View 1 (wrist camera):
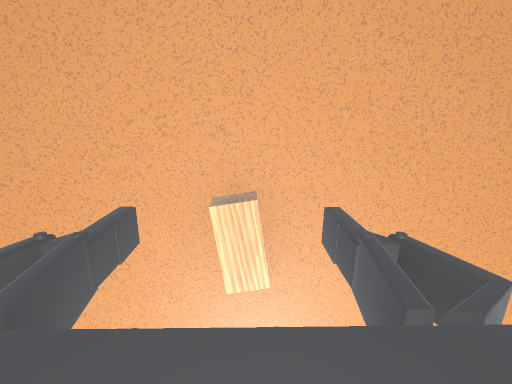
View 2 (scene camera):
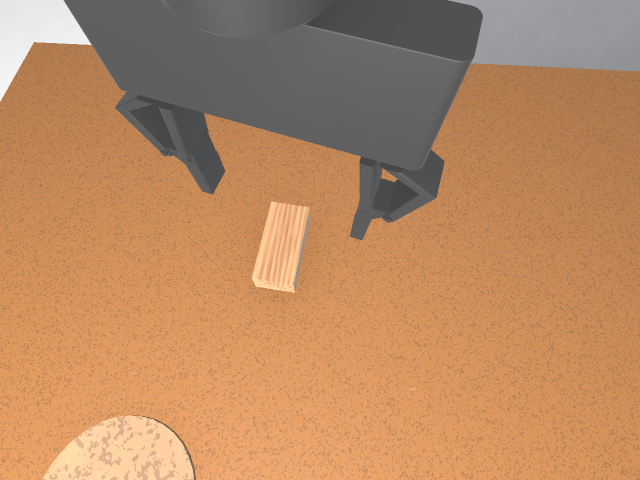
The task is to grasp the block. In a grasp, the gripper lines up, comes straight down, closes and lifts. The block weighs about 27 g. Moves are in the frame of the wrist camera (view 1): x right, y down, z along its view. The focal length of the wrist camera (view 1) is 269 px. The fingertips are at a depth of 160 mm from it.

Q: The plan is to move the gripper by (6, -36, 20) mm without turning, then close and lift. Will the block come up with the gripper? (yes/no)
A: no

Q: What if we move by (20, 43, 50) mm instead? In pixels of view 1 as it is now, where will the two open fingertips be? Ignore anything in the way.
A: (191, 272) and (332, 271)

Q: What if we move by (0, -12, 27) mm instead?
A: (154, 202) and (312, 202)

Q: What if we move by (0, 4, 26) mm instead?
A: (153, 226) and (313, 226)

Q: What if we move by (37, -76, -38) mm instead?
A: (184, 66) and (424, 70)

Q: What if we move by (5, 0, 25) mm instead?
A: (161, 220) and (321, 220)
